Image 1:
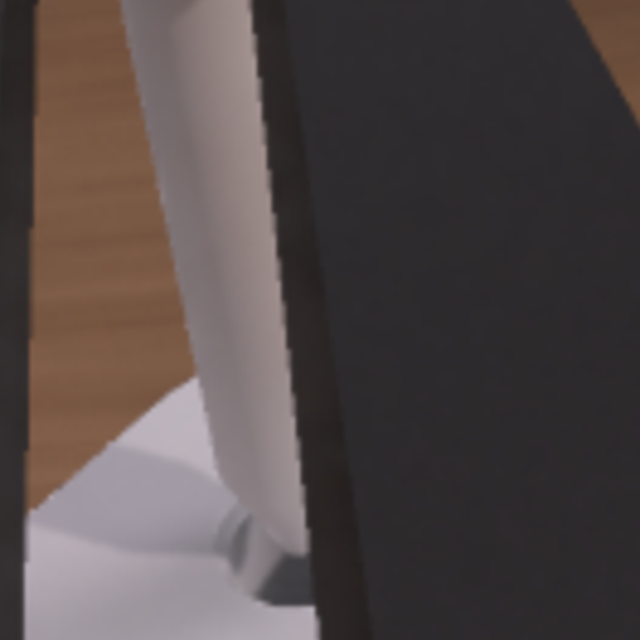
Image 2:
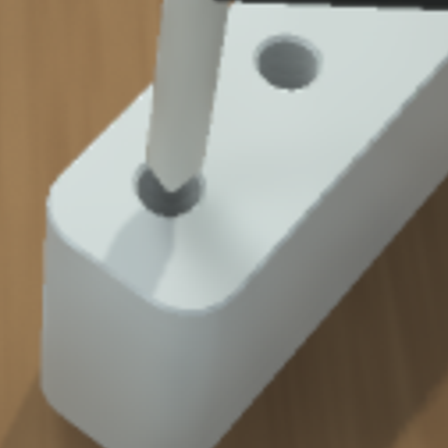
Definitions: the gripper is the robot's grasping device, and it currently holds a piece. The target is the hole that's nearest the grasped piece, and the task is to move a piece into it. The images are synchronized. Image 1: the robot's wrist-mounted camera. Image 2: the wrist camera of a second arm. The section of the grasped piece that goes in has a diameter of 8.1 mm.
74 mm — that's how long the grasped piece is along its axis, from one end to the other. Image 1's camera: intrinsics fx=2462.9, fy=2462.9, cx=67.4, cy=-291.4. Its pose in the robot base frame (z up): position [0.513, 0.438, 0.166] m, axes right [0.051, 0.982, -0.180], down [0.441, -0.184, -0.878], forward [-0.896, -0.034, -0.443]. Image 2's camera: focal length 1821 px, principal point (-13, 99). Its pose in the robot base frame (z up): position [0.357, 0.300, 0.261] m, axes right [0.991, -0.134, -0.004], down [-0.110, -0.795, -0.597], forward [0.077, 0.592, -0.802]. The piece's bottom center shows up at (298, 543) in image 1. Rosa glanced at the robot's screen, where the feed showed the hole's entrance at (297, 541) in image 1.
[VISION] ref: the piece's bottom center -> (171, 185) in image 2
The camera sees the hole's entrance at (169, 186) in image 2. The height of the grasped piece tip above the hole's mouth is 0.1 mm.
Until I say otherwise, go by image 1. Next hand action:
It's lined up and straight, so slide it straight in.
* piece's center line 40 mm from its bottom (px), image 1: (197, 10)
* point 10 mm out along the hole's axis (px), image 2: (174, 144)
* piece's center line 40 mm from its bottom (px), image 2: (196, 1)
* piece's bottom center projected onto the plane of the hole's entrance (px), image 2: (171, 186)
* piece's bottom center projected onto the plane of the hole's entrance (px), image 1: (298, 544)
